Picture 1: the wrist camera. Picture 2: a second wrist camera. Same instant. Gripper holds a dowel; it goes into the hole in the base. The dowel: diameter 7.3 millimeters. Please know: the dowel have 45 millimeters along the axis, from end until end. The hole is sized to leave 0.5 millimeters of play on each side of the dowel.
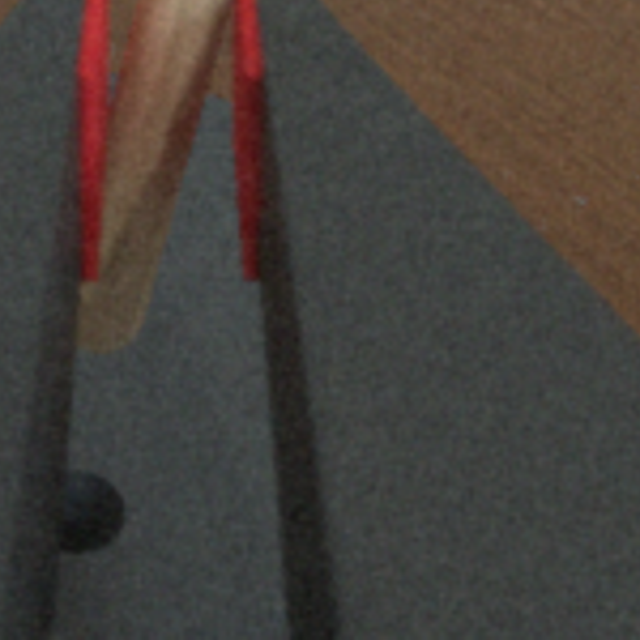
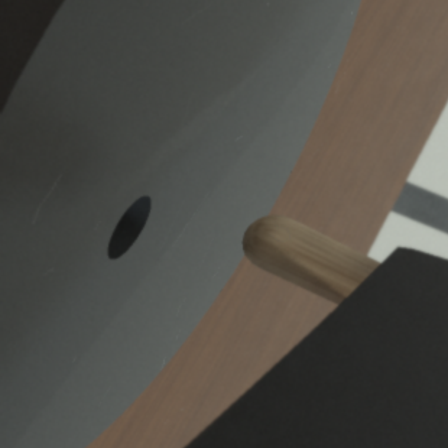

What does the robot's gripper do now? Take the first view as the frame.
Tilt the dowel's tail end 8° left, pivoting on its tip. Shift the dowel 6.9 mm to the near side. Then slide it straight in.
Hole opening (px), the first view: [74, 510]
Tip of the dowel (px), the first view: [92, 341]
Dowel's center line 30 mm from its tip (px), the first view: [179, 21]
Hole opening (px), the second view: [130, 227]
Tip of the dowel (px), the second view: [247, 229]
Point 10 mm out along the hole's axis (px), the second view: [216, 259]
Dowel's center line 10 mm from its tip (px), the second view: [322, 265]
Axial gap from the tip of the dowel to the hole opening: 10.3 mm
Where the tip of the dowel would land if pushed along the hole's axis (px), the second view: [163, 197]
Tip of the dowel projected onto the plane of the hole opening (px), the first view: [80, 444]
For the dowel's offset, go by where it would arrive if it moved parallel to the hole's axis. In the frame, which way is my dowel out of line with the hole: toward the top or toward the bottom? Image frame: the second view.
top
